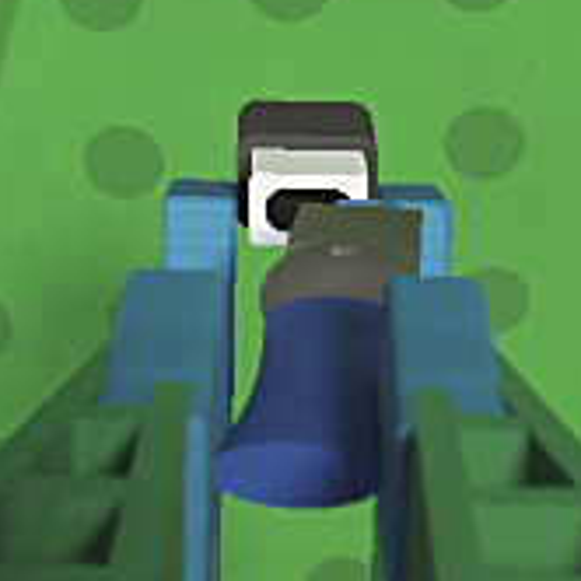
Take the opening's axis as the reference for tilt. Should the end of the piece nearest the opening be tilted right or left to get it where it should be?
left
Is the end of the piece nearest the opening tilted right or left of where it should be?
right
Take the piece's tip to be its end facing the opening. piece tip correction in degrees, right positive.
-7
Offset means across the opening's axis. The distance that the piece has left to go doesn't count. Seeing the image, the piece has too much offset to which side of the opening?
The right
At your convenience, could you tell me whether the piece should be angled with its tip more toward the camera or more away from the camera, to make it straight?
Toward
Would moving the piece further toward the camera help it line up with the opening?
No
